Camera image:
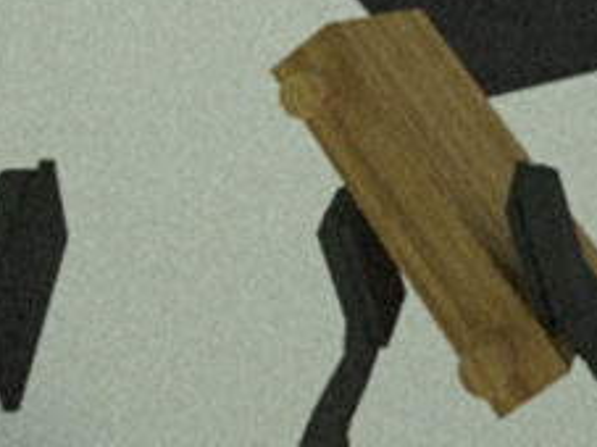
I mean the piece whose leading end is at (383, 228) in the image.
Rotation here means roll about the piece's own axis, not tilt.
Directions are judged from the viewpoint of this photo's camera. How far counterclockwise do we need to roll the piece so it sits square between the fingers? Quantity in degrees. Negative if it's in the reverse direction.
-27.4

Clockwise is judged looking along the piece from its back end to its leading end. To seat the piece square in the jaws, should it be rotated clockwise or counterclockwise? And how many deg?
counterclockwise, 27.4 degrees

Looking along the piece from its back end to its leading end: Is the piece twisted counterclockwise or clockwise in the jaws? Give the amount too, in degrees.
clockwise, 27.4 degrees
